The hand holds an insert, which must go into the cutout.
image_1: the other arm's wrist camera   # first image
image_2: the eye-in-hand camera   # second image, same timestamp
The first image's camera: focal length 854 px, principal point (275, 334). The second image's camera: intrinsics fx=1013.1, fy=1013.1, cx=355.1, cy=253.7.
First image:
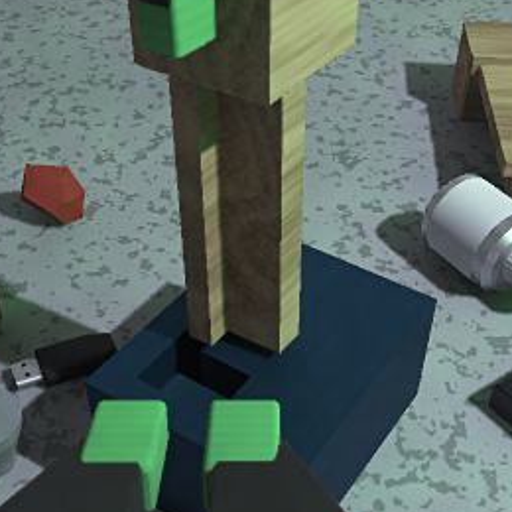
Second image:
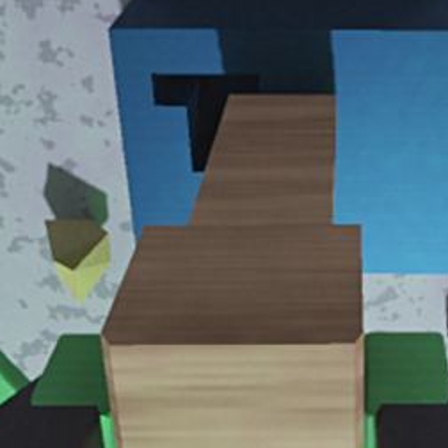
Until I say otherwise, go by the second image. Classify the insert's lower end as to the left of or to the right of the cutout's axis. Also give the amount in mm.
15 mm right

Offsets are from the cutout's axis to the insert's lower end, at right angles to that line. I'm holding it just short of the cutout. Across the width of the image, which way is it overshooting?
To the right.

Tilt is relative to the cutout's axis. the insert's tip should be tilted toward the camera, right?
yes

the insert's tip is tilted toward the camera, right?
no

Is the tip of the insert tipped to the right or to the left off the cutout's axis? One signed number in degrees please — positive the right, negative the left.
-1.0

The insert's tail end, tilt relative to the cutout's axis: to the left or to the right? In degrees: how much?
1.0° right
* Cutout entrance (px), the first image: (202, 368)
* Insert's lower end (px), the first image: (251, 328)
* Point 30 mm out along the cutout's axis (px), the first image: (196, 259)
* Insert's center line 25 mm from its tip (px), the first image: (250, 235)
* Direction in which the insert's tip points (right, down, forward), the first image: [-0.01, 0.75, 0.66]
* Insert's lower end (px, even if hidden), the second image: (284, 144)
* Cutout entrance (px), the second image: (208, 124)
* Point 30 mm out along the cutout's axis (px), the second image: (180, 196)
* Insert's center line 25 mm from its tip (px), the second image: (276, 199)
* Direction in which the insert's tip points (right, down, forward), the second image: [-0.01, -0.46, 0.89]
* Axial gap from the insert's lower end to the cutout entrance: 2 mm
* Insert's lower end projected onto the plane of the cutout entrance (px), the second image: (285, 140)
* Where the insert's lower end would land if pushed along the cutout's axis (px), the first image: (251, 335)

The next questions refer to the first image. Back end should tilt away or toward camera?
toward

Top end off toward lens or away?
away
